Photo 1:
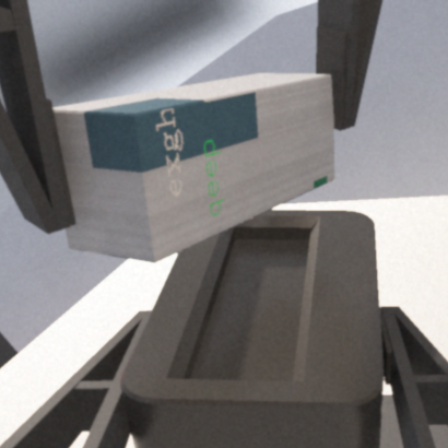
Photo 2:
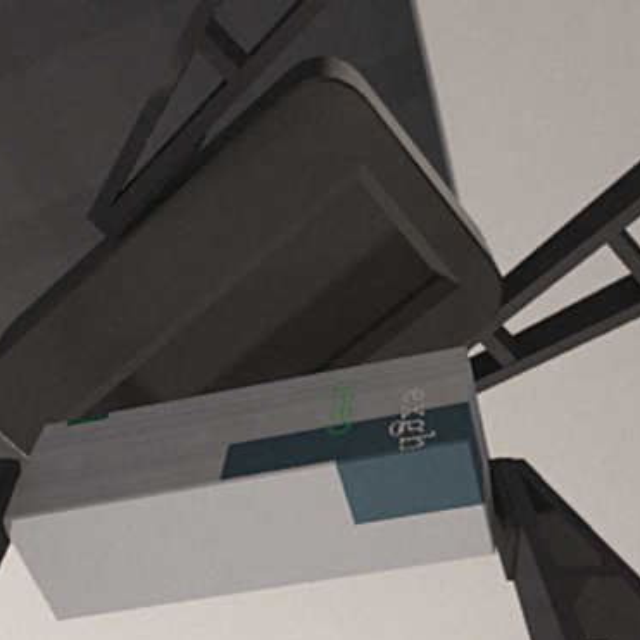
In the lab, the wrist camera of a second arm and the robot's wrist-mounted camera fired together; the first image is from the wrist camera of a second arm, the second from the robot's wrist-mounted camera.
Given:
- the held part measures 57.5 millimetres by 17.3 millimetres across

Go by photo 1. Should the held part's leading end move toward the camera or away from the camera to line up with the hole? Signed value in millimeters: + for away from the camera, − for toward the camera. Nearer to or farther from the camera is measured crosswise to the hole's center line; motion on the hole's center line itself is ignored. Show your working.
Photo 1: leading end at (221,209), hole at (257,282)
Photo 2: leading end at (267,439), hole at (244,363)
Let g be the gap along the axis, d the offset away from photo 1's camera, and s the offset to the right in photo 1
s ≈ -5.6 mm
In photo 1 it looks 13.6 mm out along the axis: 0.87 g + 0.49 d + 0.01 s = 13.6
In photo 2 it looks 9.6 mm out along the axis: 0.4 g + 0.78 d - 0.48 s = 9.6
Solving: g = 15.1 mm, d = 1.1 mm
Final answer: -1.1
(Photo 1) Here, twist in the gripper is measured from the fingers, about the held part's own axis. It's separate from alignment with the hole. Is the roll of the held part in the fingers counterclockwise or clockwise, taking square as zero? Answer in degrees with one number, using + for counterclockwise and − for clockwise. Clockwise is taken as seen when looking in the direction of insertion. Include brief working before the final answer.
Across its leading end, its midline runs from (184,205) to (261,214)
Square in the fingers, that would run from (193,202) to (252,217)
So it's rolled about 16° counterclockwise
Final answer: 16
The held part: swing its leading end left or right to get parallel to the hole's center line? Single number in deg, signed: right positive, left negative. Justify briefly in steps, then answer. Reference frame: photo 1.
Leading end at (221,209)
20 mm back along its center line: (211,95)
If it were straight, that would be at (211,98)
The difference has a component of 0.0 px left
At about 5.96 px/mm, that's 0.0 / 5.96 = 0.0 mm
Its tail end leans asin(0.0 / 20) = 0° that way
Final answer: 0
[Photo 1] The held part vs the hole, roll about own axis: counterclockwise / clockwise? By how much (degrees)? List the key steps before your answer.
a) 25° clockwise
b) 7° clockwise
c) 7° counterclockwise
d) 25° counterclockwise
Across its leading end, its midline runs from (184,205) to (261,214)
Matched to the hole, that would run from (175,210) to (268,209)
So it's rolled about 25° clockwise
Final answer: a
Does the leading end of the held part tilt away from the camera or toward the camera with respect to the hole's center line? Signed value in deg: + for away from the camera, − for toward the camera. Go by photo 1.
-9
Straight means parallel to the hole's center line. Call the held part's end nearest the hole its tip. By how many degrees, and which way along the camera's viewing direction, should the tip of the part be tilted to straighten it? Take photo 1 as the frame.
9° away from the camera
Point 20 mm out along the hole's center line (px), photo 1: (251,185)
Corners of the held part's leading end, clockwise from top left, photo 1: (69,249), (265,174), (334,180), (155,264)
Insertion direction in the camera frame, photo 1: [0.01, 0.82, 0.57]
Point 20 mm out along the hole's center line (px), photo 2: (237,426)
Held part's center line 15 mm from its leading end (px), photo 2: (253,507)
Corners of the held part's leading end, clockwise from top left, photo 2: (45,423), (466,344), (489,455), (96,521)
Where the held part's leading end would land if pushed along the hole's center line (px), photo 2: (270,391)
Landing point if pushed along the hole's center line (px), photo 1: (228,281)
